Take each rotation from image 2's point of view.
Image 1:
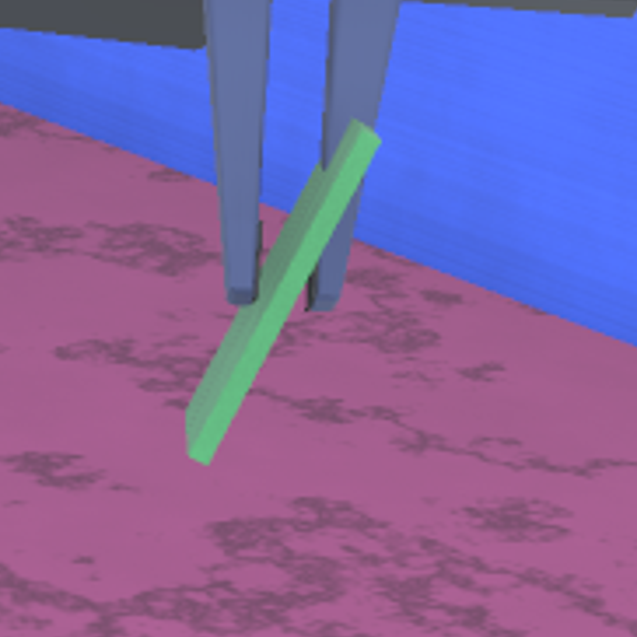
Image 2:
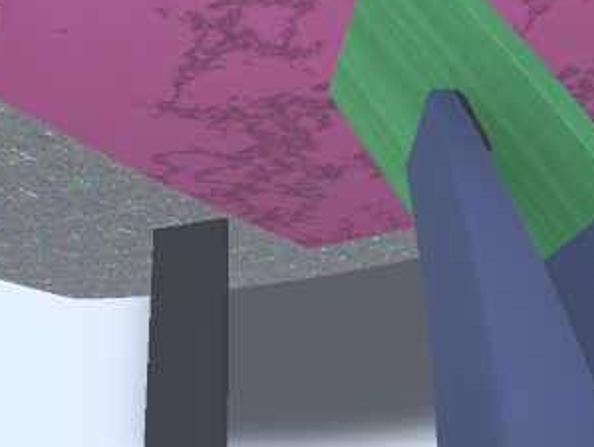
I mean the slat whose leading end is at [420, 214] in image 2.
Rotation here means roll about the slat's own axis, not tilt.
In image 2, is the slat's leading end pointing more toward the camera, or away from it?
away

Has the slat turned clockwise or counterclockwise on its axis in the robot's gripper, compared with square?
counterclockwise

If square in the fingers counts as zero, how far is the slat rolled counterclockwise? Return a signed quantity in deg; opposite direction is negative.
23.8
